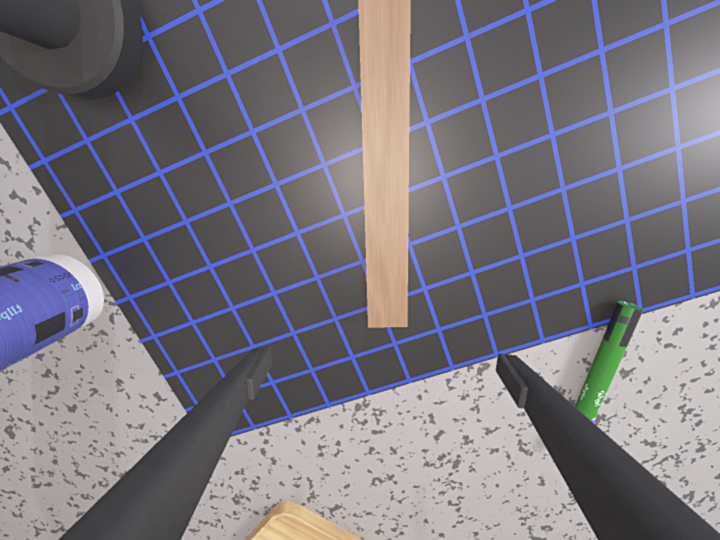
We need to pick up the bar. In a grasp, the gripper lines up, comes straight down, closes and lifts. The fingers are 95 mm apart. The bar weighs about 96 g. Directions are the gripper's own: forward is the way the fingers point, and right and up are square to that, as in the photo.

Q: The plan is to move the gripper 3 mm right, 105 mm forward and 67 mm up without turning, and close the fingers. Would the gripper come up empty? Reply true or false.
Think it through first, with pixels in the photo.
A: Open fingertips: [315, 184] and [457, 185]
Their height above the table: 15 mm
Way in: clear.
The fingers overlap it by 13 mm from their tips.
Width at the pads: 28 mm
Once gripped, the pads press on it head-on.
Weight: about 96 g
Center of mass: [385, 181], 3 mm horizontally from the middle of where it's gripped
The pads can hold that.
Answer: false
